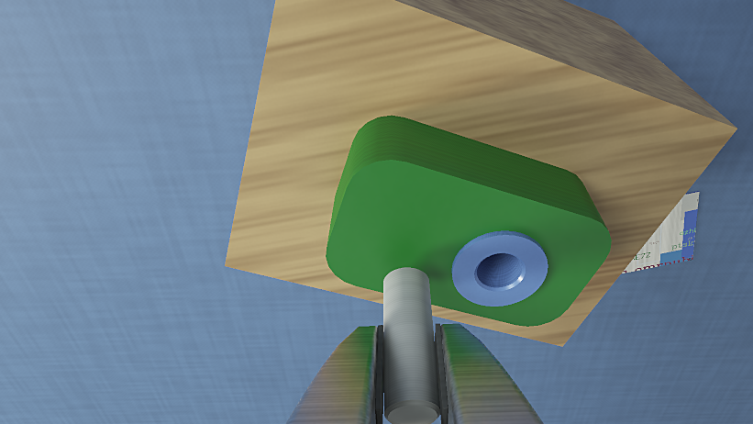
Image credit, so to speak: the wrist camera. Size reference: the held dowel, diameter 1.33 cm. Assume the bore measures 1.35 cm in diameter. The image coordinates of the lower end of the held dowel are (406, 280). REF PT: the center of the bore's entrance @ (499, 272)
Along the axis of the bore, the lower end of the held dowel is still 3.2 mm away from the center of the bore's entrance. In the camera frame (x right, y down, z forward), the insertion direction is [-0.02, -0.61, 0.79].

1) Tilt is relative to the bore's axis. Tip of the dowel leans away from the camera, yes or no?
No
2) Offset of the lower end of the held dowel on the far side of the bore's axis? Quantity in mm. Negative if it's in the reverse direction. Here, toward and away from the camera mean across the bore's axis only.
-4.4
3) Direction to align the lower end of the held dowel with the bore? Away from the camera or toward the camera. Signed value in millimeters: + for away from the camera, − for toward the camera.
4.4
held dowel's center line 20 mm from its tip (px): (408, 338)
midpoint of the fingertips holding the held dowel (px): (409, 335)
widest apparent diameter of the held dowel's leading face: 40 px
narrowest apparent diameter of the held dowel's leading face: 26 px
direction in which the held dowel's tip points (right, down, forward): [-0.04, -0.70, 0.71]
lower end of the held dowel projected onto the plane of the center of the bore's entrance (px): (406, 273)
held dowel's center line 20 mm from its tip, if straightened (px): (407, 333)
